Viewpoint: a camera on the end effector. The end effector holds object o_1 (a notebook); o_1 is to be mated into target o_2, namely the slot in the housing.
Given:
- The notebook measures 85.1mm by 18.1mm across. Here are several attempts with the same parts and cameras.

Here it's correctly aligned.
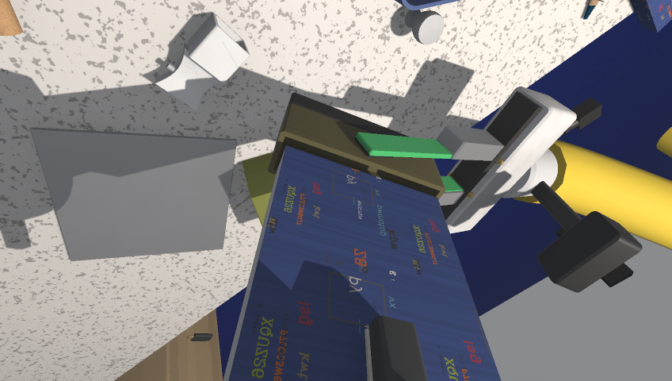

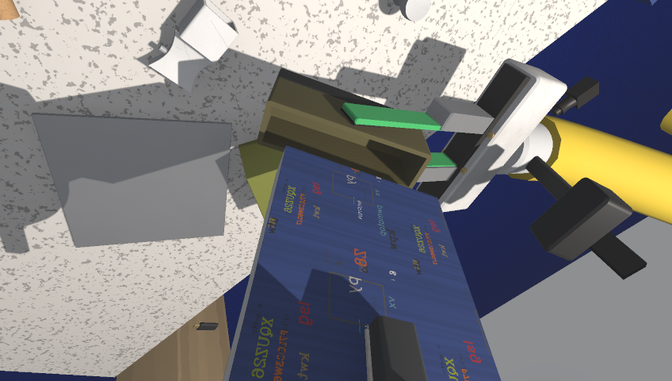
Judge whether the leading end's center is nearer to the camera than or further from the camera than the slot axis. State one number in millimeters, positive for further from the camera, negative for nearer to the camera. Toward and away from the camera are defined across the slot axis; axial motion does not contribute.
11.3
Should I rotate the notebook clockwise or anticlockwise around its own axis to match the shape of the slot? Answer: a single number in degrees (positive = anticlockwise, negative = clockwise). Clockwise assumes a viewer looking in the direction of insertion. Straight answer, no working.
2.0
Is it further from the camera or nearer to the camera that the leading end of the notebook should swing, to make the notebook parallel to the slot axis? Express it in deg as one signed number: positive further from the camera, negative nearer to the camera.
0.0
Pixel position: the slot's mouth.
(345,149)

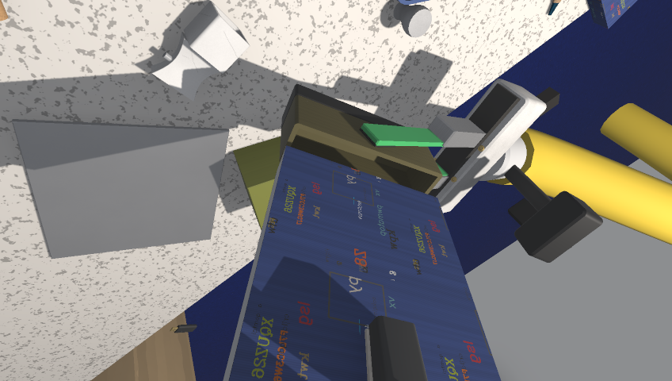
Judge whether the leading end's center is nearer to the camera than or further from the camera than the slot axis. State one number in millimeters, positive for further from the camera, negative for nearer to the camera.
-3.9
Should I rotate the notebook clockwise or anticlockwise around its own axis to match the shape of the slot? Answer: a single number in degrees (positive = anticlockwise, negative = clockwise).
-2.9
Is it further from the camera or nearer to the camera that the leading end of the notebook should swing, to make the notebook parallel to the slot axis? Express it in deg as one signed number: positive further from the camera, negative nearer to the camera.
-3.9
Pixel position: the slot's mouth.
(364,169)

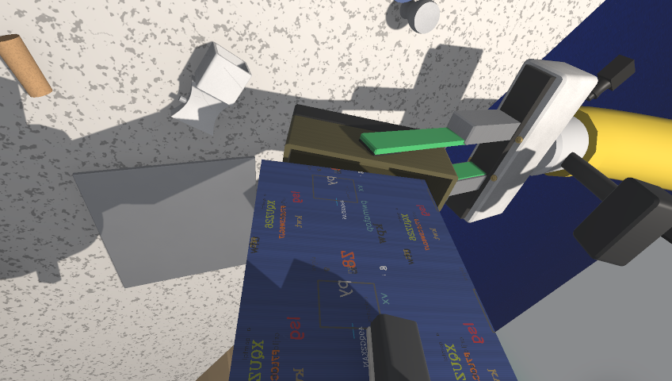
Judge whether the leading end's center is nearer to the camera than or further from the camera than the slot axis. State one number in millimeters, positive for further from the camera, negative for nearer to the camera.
-4.0
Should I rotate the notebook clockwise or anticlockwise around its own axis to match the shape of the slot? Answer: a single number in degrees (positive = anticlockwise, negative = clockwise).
-0.1
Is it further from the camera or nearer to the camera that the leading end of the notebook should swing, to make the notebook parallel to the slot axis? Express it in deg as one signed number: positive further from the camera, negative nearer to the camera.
1.6
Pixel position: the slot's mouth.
(368,180)

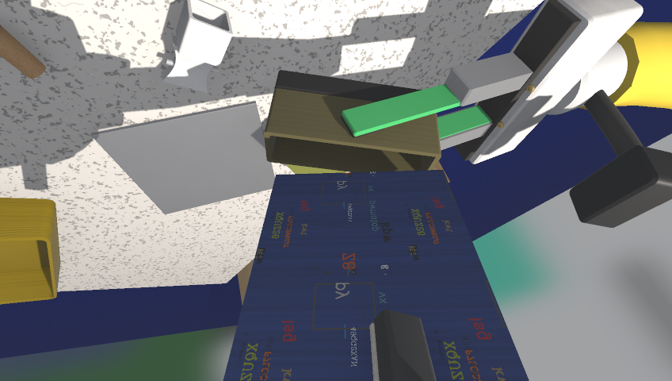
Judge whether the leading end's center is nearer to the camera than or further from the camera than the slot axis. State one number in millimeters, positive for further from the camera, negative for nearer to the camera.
0.8
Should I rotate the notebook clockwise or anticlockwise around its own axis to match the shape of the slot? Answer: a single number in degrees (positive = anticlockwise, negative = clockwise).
-10.0
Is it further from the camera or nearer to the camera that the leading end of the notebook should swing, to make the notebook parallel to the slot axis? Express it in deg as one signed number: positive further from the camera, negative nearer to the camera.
-20.4
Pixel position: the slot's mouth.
(350,158)

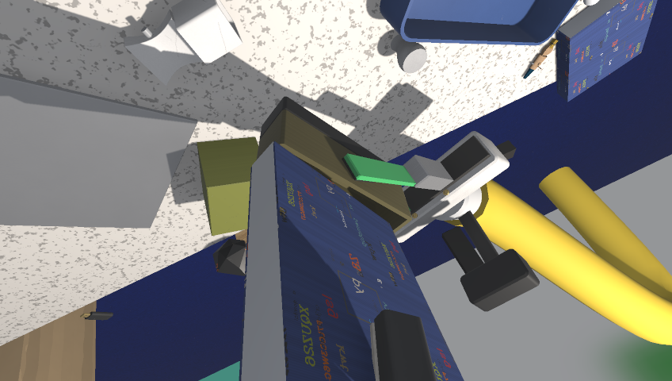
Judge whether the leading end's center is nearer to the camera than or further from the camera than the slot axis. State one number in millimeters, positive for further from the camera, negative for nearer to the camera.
-5.6
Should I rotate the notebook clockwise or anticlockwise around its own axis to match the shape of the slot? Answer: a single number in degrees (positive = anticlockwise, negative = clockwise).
5.7
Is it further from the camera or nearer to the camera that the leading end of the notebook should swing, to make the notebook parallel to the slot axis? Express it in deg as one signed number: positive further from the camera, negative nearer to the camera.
-7.6
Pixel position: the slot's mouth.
(339,199)

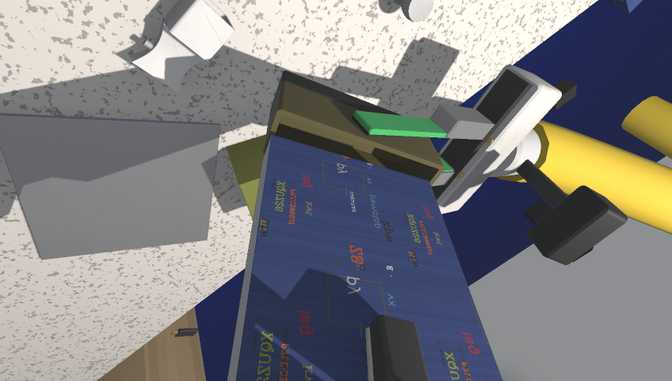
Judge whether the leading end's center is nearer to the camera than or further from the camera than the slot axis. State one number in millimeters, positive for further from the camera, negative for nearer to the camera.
1.1
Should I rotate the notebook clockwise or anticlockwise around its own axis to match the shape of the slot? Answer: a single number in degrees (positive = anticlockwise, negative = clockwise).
-1.3
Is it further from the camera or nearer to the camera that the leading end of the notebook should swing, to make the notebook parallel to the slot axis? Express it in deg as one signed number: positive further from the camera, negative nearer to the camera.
3.6
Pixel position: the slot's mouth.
(357,160)

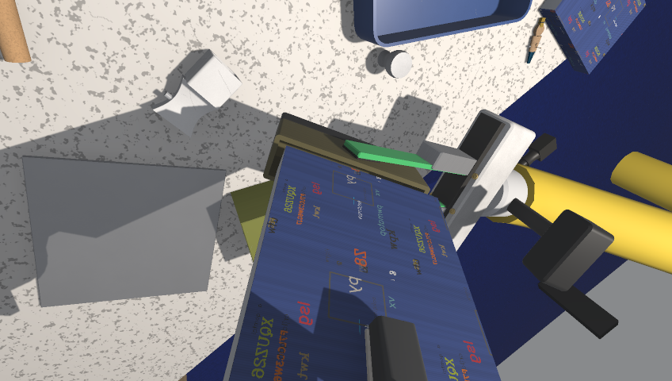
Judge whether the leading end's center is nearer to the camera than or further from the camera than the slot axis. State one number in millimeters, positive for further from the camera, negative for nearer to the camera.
-4.2
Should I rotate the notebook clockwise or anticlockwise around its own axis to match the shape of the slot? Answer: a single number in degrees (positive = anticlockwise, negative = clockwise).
0.0
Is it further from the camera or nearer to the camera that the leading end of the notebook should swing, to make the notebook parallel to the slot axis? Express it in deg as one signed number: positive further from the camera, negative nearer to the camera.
10.0
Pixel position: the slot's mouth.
(349,182)
